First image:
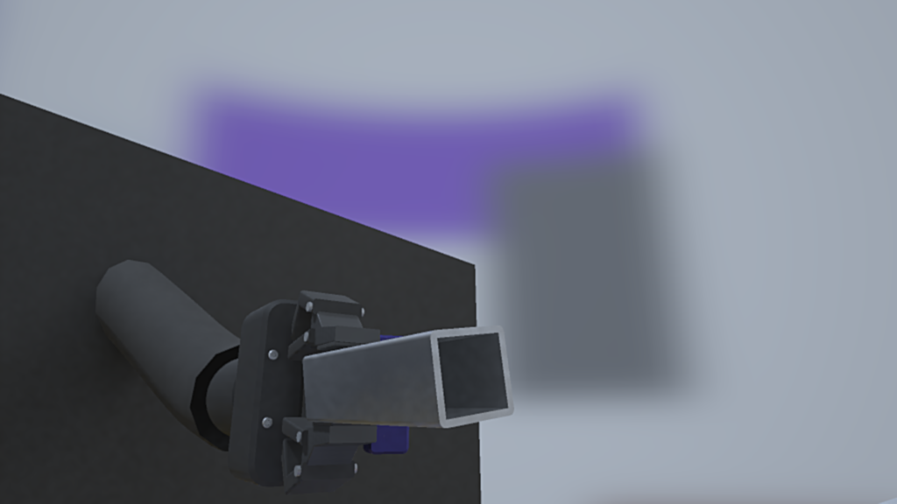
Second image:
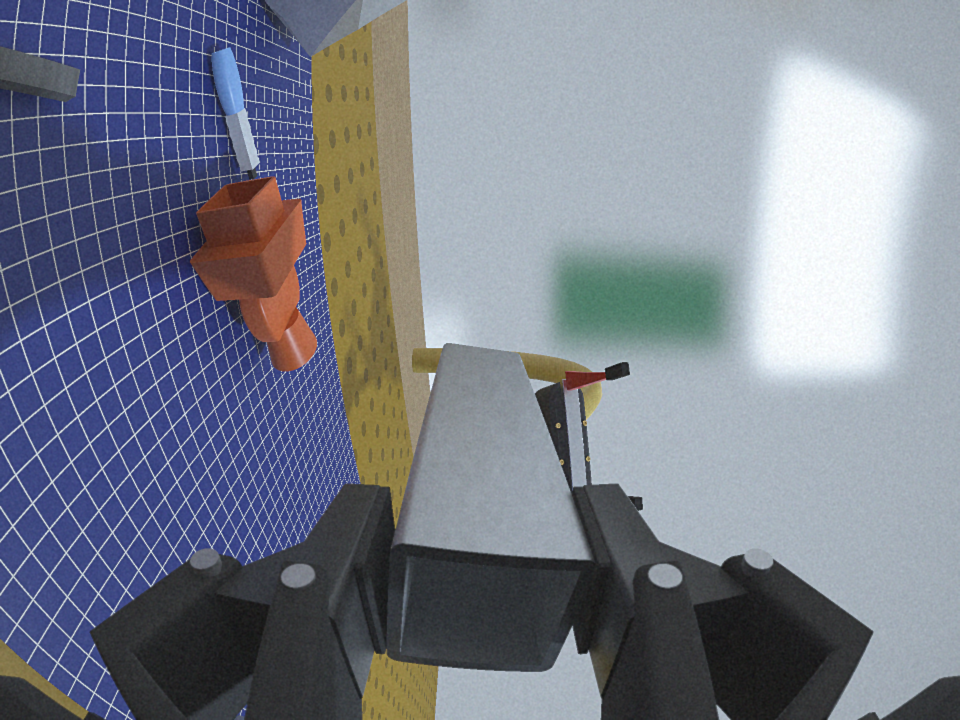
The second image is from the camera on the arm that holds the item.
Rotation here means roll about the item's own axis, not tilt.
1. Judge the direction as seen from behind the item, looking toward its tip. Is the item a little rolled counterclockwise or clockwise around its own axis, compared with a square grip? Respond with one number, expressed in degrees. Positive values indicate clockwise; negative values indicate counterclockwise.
+9
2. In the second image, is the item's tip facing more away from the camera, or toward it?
away
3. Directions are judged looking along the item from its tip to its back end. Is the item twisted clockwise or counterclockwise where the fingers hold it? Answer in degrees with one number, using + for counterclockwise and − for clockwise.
+9
